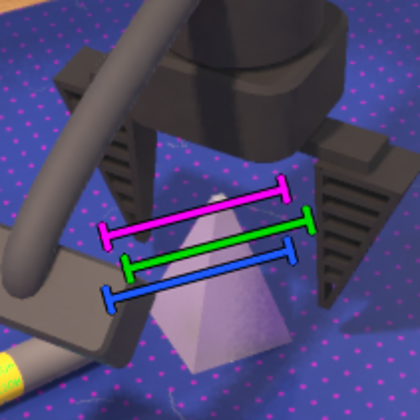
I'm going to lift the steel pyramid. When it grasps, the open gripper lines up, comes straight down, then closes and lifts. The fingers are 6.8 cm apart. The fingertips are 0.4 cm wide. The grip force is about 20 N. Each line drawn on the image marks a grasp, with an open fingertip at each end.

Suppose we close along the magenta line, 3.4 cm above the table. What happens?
The fingers miss it, and close on air.
